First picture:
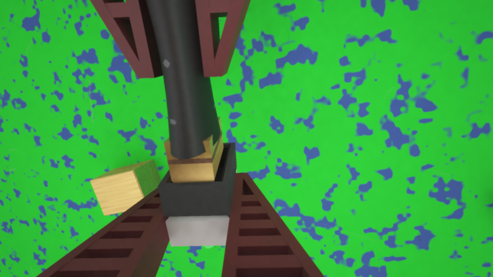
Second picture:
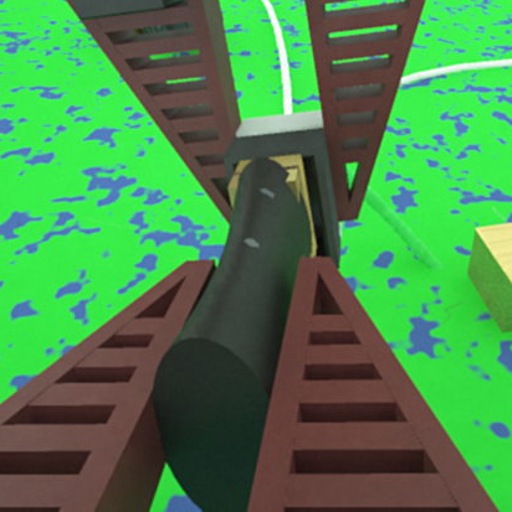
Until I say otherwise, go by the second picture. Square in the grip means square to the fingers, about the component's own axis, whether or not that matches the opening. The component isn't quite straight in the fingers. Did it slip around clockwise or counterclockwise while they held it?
It slipped around counterclockwise, 4 degrees.

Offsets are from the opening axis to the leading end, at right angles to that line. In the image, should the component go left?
No

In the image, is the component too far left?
Yes

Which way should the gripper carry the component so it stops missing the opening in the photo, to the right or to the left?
It should carry it to the right.

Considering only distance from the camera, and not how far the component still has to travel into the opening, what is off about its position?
It is too close to the camera

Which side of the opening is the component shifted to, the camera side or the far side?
The camera side, 2.8 mm.

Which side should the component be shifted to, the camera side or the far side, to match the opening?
The far side, 2.8 mm.
